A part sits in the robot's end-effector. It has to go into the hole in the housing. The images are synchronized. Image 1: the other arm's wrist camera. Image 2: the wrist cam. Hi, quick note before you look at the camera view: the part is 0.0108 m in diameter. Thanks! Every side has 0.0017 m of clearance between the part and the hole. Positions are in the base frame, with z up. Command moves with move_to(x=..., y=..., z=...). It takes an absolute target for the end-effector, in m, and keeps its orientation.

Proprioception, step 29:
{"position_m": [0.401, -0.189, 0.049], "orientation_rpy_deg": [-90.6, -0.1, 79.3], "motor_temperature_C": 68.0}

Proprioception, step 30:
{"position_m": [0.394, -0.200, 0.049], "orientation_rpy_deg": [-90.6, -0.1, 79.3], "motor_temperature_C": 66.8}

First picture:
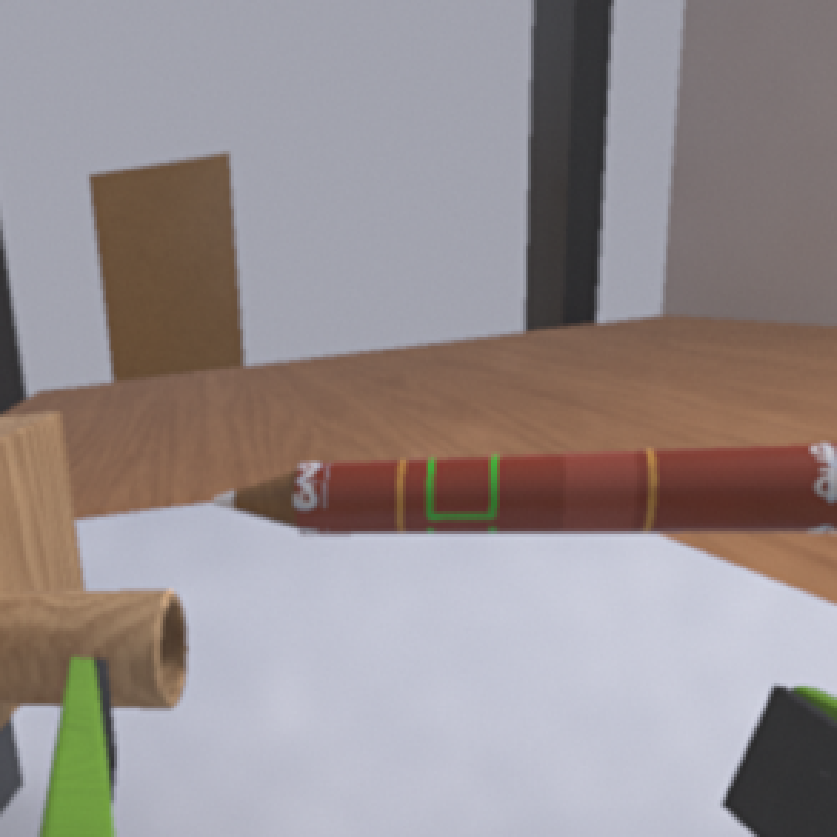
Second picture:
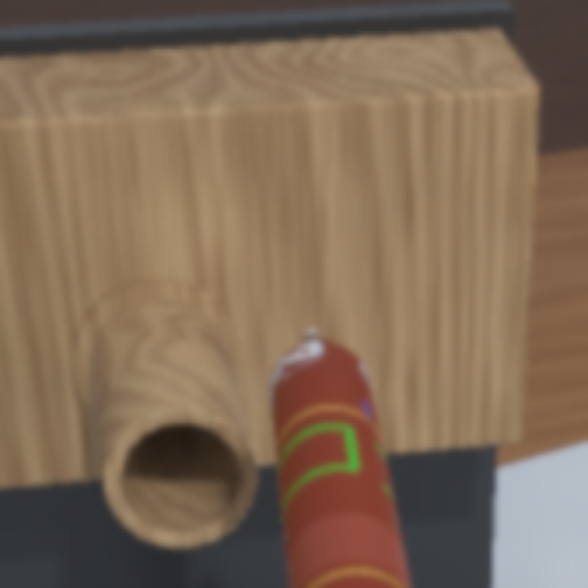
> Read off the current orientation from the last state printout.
[-90.6, -0.1, 79.3]
